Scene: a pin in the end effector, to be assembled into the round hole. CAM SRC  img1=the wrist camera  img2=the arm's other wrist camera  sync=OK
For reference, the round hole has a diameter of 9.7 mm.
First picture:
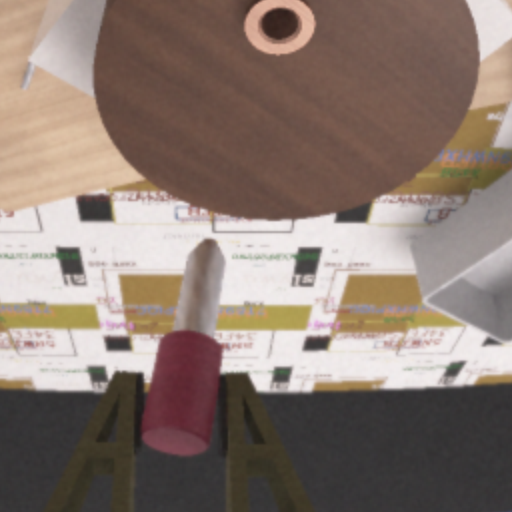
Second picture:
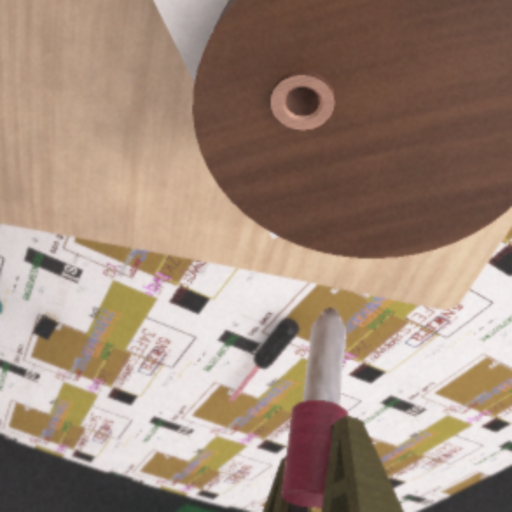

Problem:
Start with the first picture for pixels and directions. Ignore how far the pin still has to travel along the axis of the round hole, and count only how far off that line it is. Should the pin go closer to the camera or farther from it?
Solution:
Closer
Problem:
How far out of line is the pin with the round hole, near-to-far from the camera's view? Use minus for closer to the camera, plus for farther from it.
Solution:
+20.3 mm
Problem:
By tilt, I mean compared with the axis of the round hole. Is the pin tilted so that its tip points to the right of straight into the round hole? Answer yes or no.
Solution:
yes
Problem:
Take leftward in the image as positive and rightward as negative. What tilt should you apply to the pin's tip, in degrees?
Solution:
8.3°
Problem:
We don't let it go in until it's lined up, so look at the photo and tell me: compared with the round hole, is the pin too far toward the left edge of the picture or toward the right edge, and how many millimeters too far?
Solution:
Toward the left edge, 20.9 mm
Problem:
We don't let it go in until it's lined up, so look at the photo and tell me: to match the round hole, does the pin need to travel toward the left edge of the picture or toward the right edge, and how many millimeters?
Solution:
Toward the right edge, 20.9 mm
